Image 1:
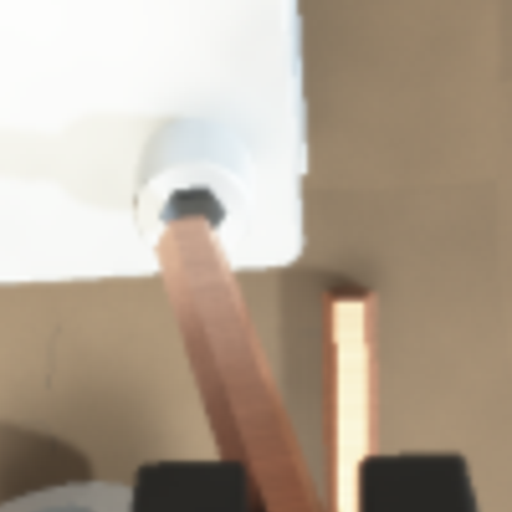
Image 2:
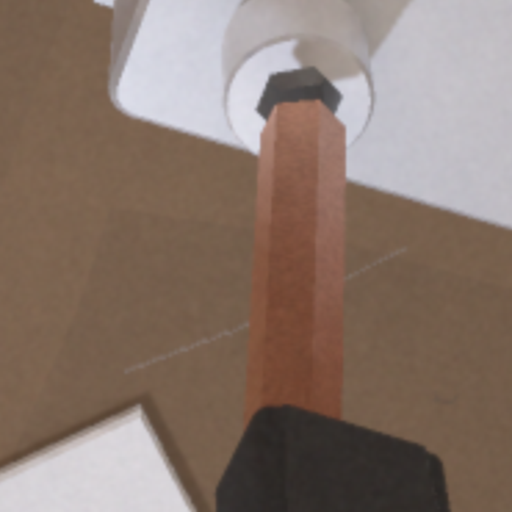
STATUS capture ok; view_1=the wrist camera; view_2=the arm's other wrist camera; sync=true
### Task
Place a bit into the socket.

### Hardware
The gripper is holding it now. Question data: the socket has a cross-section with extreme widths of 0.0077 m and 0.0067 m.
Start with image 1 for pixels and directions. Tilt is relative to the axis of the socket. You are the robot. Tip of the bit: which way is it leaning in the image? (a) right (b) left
b
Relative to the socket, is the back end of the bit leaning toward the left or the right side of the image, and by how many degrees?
Toward the right side, 12 degrees
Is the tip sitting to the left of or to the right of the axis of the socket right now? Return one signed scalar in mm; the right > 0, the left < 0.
-0.6
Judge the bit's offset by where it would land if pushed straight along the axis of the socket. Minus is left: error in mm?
-0.6 mm
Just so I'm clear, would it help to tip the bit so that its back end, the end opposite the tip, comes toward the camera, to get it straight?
No
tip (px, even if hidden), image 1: (186, 241)
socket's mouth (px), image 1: (193, 214)
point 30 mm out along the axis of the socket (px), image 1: (187, 383)
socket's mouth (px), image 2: (299, 103)
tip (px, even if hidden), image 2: (303, 126)
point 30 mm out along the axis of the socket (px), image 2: (316, 302)
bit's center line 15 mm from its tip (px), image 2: (298, 251)
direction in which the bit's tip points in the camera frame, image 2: [0.07, -0.68, 0.73]
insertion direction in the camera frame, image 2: [0.01, -0.53, 0.85]
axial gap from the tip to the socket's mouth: 5.1 mm
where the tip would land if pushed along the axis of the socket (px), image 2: (300, 96)
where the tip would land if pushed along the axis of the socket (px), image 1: (187, 215)
